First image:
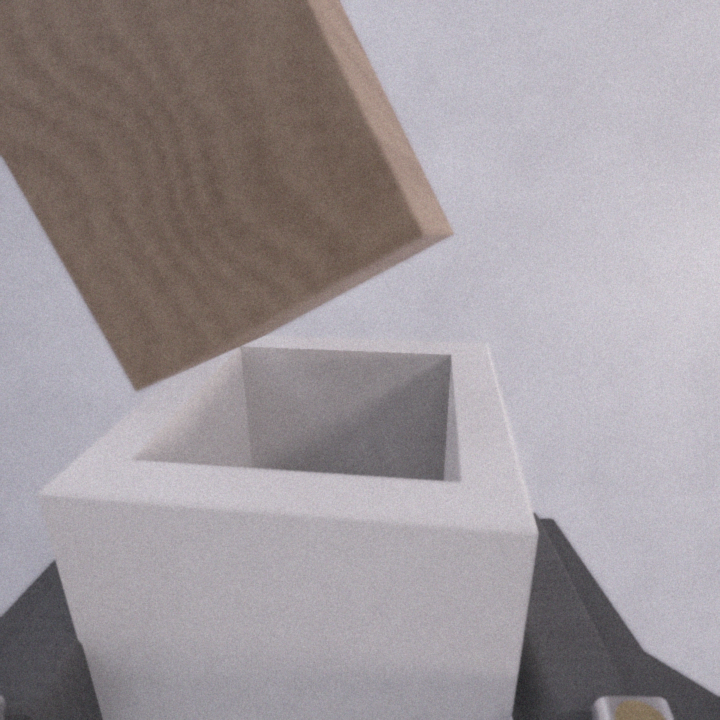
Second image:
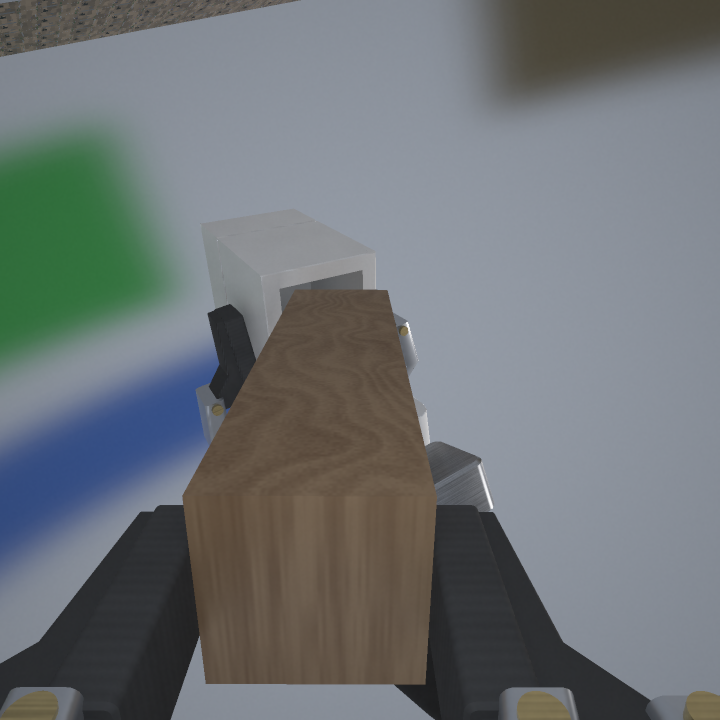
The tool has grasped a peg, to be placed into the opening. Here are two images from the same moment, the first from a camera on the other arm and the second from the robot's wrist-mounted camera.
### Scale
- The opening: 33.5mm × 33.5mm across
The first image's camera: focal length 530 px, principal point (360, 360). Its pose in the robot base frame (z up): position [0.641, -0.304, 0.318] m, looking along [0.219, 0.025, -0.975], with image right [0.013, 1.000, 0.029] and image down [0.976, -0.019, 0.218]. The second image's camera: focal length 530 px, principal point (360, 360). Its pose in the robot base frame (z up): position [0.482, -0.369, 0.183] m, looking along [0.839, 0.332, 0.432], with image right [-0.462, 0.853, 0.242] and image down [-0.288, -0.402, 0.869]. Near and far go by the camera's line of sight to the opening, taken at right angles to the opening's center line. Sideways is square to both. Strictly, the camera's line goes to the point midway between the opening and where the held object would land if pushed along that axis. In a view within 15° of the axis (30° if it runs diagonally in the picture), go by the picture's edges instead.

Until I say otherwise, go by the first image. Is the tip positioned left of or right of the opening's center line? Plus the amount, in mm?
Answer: 0 mm

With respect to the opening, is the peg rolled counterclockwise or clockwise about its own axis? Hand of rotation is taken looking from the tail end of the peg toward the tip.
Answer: Clockwise

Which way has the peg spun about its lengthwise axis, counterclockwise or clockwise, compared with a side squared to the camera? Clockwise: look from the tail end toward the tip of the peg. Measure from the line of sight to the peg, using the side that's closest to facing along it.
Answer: Clockwise

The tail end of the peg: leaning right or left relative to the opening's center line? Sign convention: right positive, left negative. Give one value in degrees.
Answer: -26

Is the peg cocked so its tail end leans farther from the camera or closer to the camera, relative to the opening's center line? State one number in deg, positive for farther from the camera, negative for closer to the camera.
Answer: 18

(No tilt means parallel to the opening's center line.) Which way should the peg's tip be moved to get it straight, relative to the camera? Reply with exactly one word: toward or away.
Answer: away
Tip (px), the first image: (320, 300)
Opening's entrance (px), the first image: (322, 397)
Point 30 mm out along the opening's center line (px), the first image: (312, 143)
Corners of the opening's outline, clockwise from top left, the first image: (240, 346), (451, 354), (461, 482), (130, 460)
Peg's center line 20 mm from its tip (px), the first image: (239, 145)
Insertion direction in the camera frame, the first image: [0.01, 0.93, 0.37]
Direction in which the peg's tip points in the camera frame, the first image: [0.46, 0.88, 0.09]
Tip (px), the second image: (341, 333)
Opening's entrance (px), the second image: (325, 320)
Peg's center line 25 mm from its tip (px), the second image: (339, 356)
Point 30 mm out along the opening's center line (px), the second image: (365, 353)
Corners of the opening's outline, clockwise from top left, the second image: (279, 288), (362, 269), (364, 348), (288, 371)
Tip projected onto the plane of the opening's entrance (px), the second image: (325, 320)
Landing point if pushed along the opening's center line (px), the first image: (324, 397)
